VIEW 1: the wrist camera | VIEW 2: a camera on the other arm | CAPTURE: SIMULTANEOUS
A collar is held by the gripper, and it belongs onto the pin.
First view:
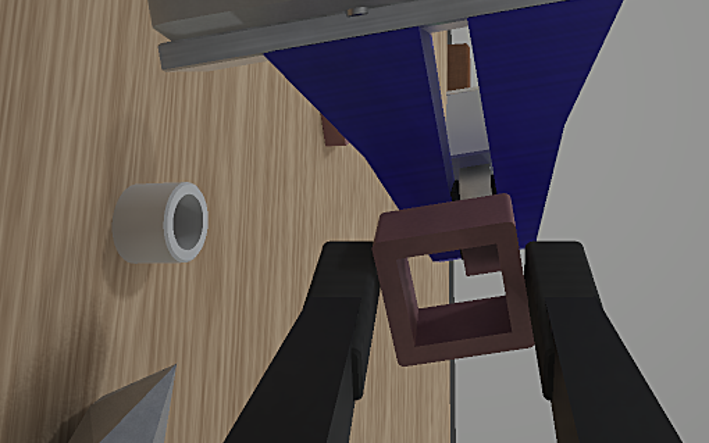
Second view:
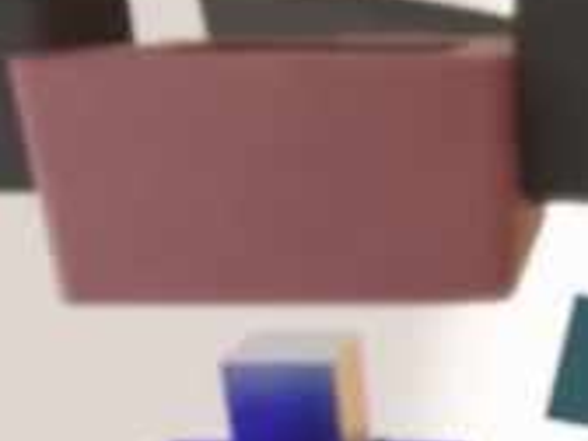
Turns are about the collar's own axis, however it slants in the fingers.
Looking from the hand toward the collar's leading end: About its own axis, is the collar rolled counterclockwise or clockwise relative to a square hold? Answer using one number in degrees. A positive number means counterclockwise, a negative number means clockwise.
+10
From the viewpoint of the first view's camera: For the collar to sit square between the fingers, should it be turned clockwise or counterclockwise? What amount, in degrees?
Clockwise, 10 degrees
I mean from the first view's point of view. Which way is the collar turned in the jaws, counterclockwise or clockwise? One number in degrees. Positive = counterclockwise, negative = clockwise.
+10
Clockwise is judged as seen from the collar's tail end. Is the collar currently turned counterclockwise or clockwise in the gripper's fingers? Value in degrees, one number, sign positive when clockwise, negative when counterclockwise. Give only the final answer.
-10
